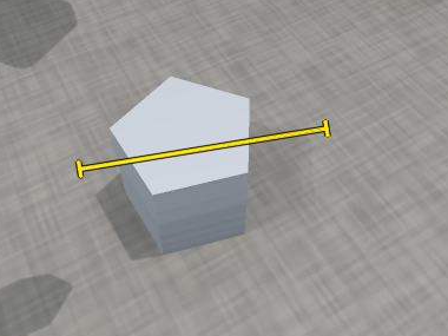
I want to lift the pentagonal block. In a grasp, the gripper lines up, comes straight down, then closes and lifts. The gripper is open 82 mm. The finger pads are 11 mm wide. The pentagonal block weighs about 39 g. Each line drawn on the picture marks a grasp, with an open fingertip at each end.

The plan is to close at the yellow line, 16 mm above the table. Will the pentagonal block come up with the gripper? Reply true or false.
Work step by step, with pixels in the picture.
Open fingertips: (79, 169) and (326, 128)
Way in: clear.
The fingers overlap it by 20 mm from their tips.
Width at the pads: 42 mm
Once gripped, the pads press on it head-on.
Weight: about 39 g
Center of mass: (189, 165), 7 mm horizontally from the middle of where it's gripped
The pads can hold that.
Answer: true
